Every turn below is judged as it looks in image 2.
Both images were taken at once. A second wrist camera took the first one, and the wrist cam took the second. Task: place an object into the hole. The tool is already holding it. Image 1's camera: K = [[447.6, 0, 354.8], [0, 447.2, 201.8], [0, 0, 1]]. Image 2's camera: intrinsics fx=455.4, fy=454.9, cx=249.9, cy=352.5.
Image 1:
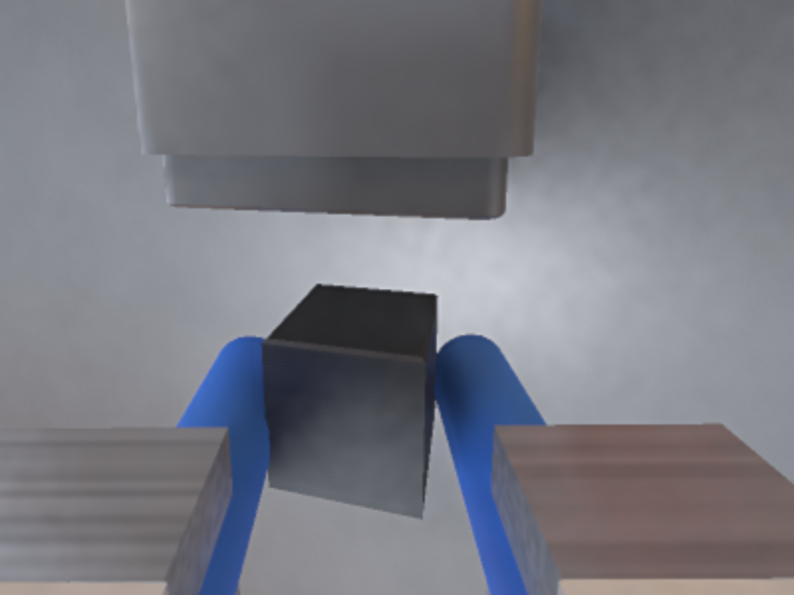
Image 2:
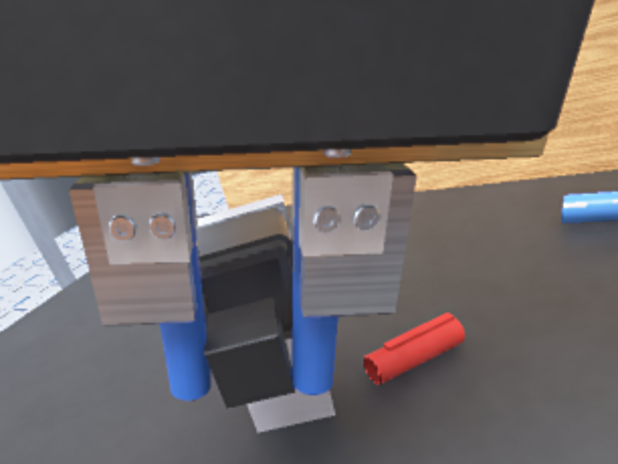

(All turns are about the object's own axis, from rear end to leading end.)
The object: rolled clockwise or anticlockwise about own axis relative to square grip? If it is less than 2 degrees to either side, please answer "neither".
Anticlockwise
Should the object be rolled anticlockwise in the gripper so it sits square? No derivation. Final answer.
No
